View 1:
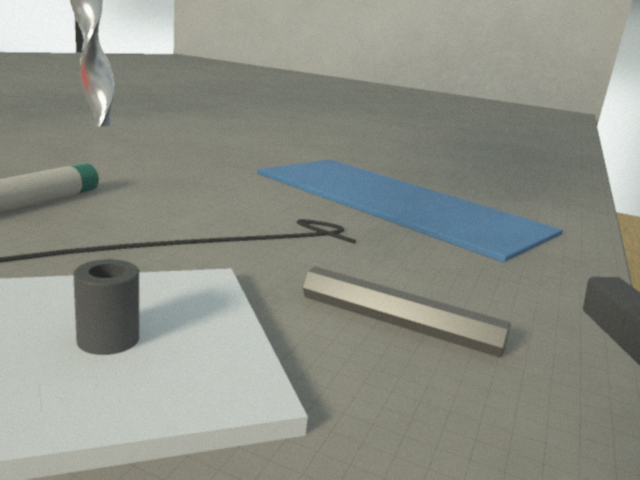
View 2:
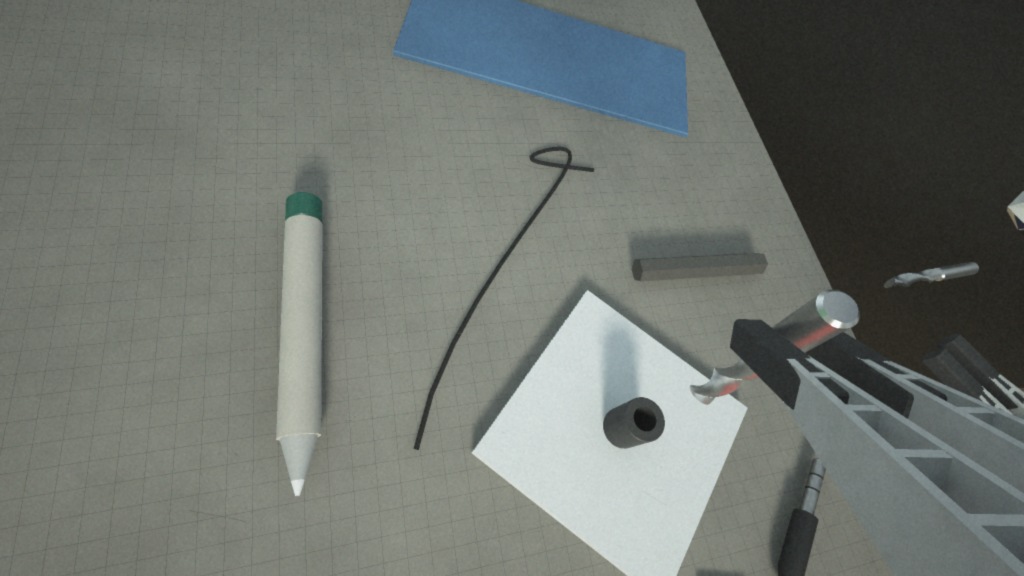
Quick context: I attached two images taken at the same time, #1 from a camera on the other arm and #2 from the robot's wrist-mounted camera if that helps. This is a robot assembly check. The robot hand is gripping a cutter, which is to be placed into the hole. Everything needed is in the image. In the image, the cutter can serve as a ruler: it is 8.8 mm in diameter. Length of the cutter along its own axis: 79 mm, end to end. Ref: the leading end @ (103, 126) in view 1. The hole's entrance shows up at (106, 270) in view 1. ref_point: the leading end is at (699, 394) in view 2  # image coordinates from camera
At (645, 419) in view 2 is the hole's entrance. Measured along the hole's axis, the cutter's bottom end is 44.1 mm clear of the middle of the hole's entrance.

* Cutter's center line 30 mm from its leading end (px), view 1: (87, 12)
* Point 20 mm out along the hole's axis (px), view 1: (105, 208)
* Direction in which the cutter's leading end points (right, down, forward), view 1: [0.05, 0.97, 0.23]
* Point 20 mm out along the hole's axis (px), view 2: (668, 410)
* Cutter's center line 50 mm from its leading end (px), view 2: (770, 350)
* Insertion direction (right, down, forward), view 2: [-0.22, 0.41, 0.89]
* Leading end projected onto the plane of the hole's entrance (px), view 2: (642, 416)
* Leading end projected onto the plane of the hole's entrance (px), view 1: (107, 268)
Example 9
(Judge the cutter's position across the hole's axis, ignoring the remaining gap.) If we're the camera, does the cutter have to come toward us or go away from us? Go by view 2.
away from us
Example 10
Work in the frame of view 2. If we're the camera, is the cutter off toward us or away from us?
toward us
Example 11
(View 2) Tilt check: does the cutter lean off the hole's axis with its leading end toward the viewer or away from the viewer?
Away
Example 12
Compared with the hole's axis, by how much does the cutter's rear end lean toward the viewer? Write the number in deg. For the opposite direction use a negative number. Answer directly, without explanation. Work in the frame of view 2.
+11
